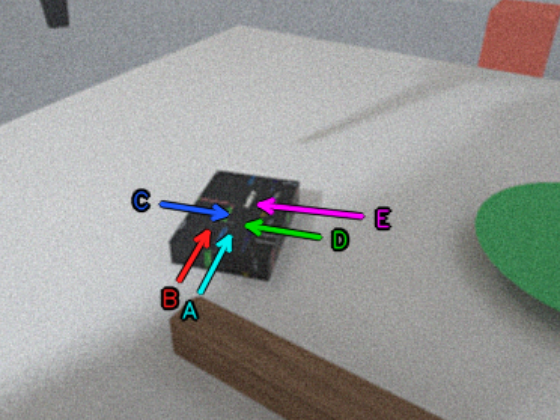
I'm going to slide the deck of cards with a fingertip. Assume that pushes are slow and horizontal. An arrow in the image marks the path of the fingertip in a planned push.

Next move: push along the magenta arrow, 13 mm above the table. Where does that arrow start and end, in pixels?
From (361, 216) to (260, 204)

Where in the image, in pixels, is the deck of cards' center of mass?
(239, 219)

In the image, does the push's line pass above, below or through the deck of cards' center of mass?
Above it

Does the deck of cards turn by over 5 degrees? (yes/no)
yes
